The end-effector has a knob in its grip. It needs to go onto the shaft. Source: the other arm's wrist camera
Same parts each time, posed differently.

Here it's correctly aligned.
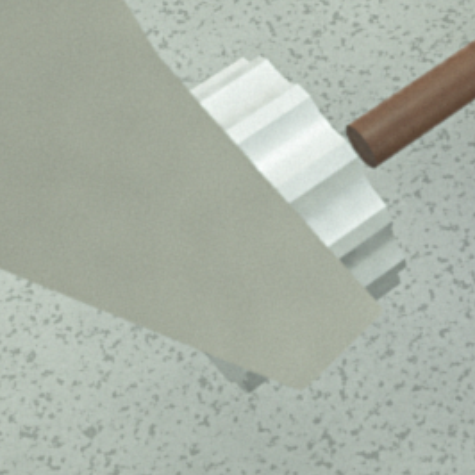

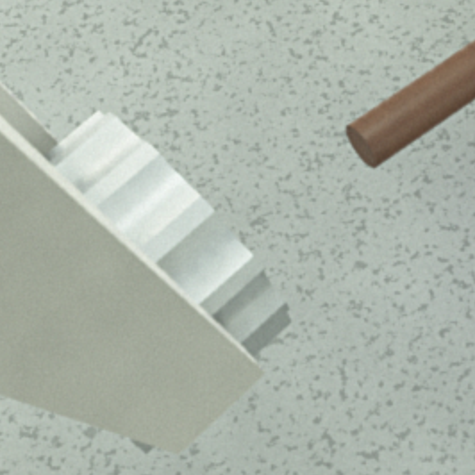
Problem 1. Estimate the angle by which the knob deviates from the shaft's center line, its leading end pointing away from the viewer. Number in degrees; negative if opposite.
-2
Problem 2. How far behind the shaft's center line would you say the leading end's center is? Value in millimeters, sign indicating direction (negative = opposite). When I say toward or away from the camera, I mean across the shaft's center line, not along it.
1
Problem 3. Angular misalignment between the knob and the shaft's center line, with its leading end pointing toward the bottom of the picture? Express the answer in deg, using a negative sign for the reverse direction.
-7
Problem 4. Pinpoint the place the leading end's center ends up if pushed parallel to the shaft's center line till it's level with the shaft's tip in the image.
(342, 122)

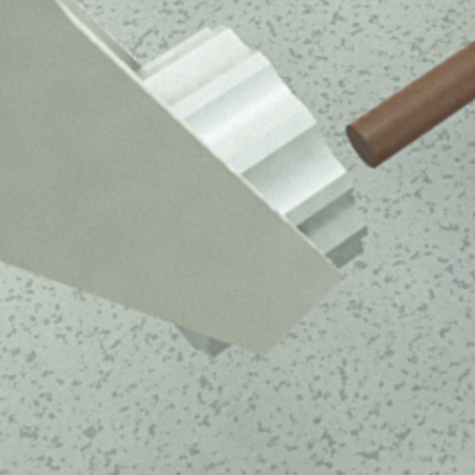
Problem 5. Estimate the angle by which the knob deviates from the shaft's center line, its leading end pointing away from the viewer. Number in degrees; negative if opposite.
0
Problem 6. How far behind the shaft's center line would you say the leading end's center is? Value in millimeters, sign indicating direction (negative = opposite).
3
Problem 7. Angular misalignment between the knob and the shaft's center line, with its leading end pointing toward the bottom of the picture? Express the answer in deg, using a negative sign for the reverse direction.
0
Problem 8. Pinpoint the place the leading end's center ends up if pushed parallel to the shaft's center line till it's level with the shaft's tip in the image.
(328, 114)

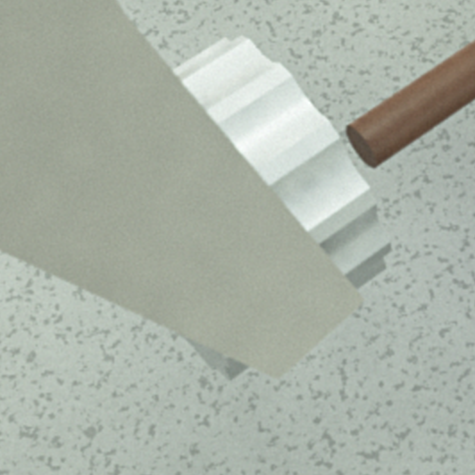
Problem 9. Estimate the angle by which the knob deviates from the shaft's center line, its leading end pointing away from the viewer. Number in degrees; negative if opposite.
0
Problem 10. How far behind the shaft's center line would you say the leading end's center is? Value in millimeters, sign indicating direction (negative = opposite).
-2
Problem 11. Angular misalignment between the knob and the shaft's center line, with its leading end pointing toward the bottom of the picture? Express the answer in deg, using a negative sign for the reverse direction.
0
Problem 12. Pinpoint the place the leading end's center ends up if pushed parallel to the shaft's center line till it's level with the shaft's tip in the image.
(352, 125)

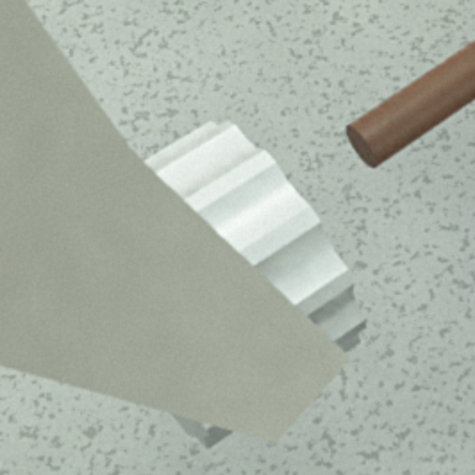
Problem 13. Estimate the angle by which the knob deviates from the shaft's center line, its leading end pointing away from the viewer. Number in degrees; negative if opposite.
2
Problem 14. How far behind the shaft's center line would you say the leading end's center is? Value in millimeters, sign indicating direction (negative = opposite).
5
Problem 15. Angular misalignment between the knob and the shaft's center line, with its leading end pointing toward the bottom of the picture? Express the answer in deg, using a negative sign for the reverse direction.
2
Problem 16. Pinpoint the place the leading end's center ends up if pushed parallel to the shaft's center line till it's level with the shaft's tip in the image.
(366, 178)
